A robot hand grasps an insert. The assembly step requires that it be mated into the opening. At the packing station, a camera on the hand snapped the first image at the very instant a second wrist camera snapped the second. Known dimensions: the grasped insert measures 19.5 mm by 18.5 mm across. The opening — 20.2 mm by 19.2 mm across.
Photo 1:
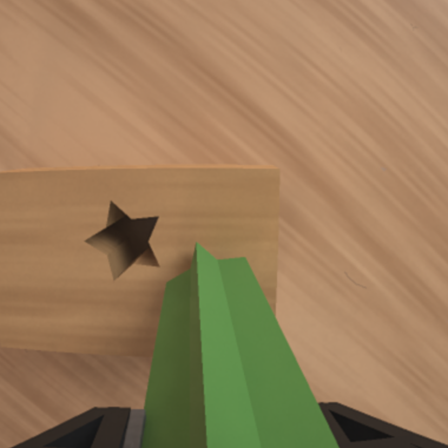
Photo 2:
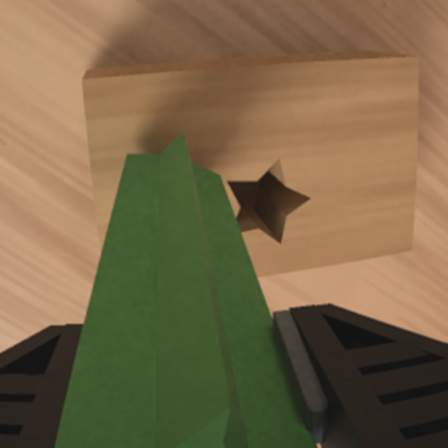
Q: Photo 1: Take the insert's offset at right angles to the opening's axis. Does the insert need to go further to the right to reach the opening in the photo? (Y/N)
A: N
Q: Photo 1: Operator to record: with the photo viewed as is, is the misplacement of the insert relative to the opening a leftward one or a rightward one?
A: Rightward
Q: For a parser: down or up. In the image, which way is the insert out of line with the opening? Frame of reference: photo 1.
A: down
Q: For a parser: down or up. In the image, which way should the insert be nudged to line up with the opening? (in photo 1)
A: up
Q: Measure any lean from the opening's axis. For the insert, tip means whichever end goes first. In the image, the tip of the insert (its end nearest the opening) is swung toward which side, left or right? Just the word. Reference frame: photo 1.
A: left
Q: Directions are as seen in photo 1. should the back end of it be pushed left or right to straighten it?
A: left
